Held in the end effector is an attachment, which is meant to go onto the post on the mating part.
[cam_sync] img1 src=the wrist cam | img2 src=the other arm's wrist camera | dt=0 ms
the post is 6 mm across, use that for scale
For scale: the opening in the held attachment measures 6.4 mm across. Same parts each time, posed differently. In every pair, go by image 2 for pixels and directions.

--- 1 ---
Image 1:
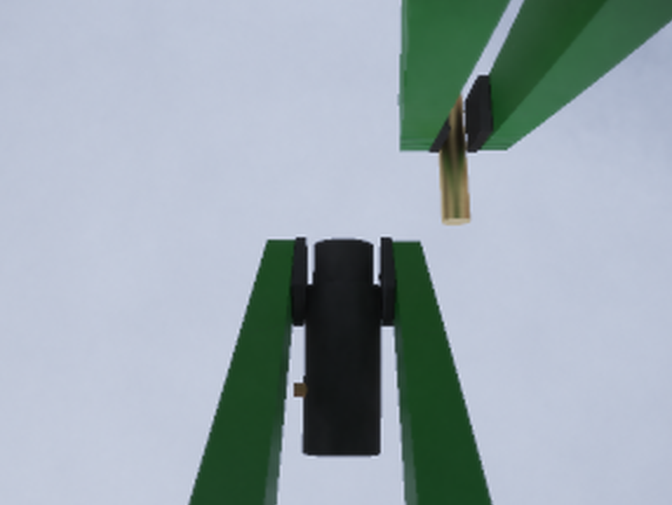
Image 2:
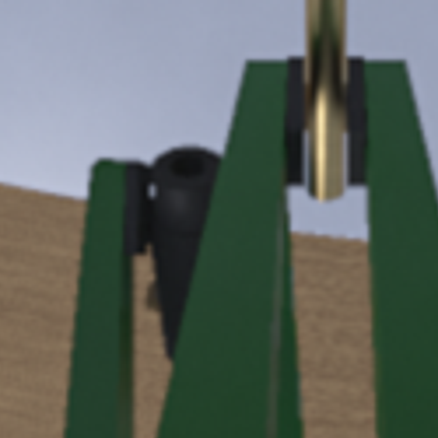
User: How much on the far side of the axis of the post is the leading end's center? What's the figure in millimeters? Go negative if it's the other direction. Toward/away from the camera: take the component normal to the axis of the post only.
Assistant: 10.8
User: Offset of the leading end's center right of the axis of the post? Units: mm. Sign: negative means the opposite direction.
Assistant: -21.6
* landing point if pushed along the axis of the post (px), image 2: [186, 153]
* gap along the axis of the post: 2.5 mm

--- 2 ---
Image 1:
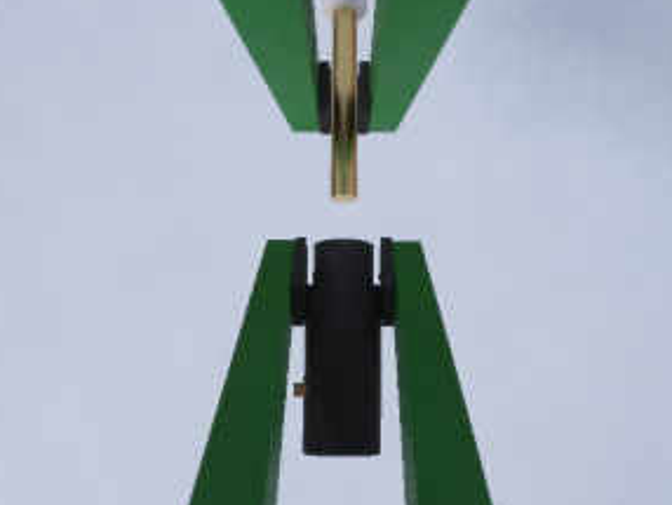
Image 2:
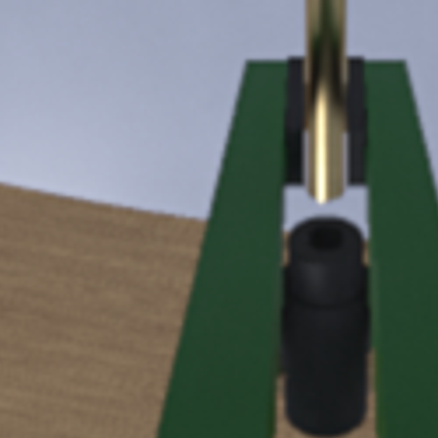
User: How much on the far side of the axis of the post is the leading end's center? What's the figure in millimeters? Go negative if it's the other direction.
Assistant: 0.0
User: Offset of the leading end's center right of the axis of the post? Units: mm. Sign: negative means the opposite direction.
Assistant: 0.0
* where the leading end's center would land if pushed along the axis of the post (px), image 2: [325, 189]
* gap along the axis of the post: 10.1 mm

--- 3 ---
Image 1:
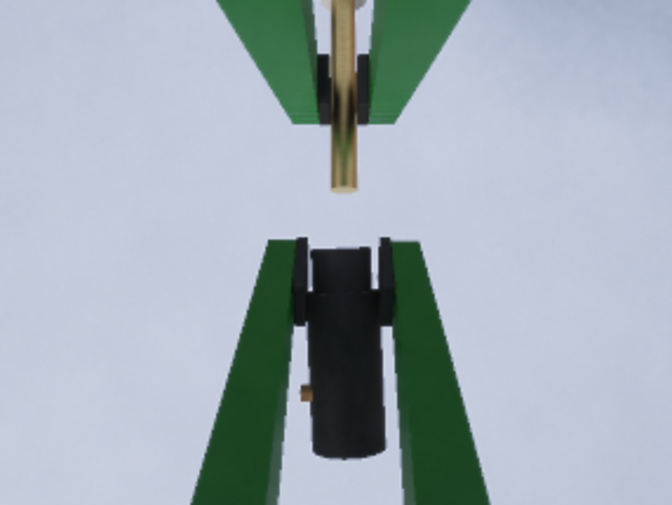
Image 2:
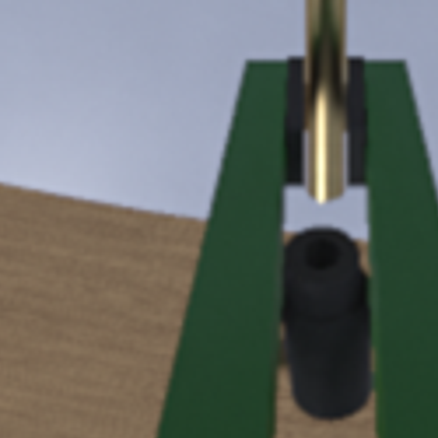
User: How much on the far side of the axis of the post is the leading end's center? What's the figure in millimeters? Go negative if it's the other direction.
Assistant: -0.9
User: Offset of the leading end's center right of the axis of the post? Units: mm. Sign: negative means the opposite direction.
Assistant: -0.8
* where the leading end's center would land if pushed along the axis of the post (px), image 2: [320, 192]
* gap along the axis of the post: 12.8 mm

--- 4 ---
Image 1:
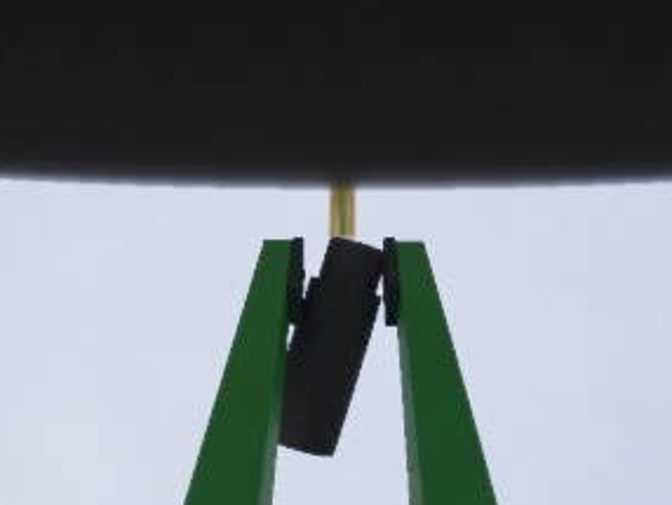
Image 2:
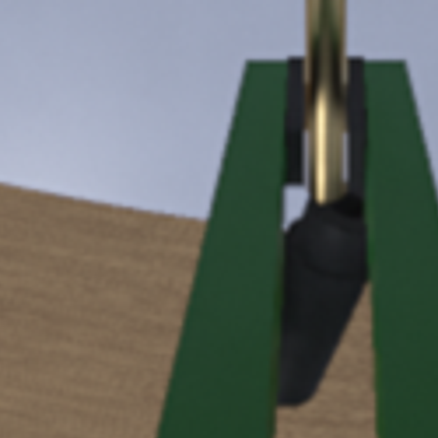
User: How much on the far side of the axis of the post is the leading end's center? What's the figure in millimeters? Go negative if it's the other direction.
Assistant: -1.2
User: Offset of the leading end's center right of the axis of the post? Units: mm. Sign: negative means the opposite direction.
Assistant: 3.5
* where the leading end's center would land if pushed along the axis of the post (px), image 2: [348, 194]
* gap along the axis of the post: 2.1 mm

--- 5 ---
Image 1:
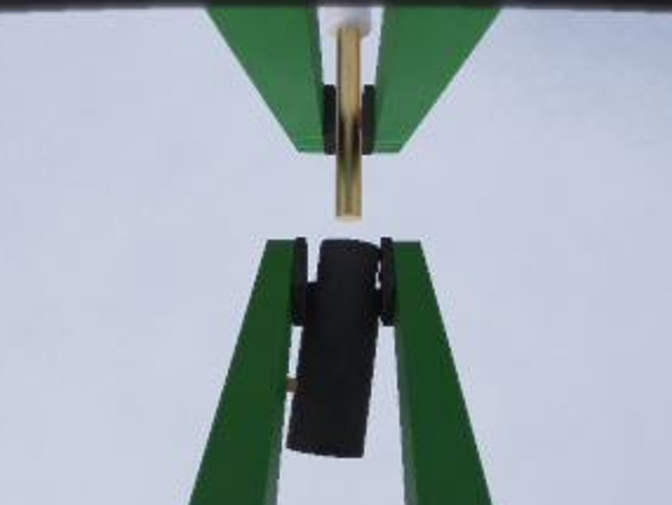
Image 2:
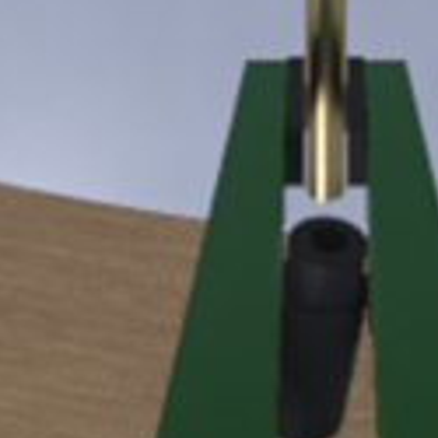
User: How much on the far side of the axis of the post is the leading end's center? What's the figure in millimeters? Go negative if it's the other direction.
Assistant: -4.2
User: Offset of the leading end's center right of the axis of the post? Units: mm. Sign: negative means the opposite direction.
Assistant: 0.4
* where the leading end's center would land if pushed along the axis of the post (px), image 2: [328, 206]
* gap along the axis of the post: 6.8 mm

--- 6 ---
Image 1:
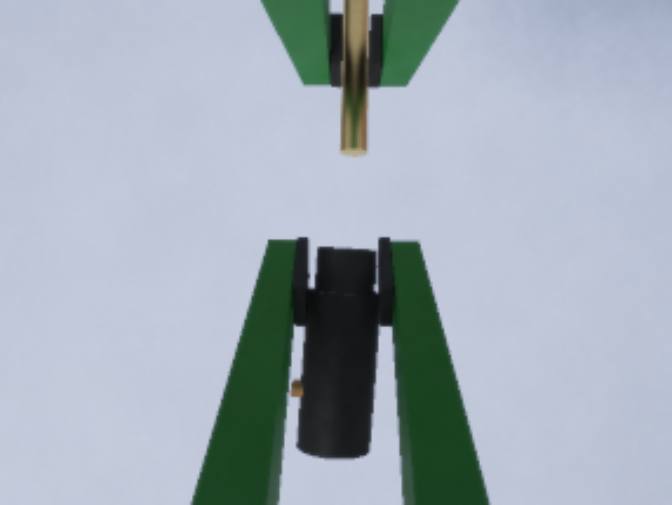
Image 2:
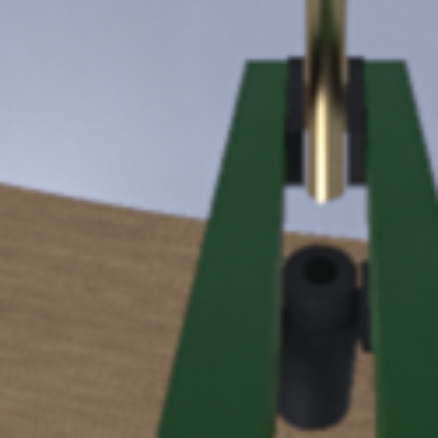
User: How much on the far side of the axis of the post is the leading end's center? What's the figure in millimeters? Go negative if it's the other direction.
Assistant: 3.0
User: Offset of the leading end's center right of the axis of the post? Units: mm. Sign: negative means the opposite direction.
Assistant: -0.9
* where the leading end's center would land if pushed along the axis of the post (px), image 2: [319, 177]
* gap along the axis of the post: 20.1 mm
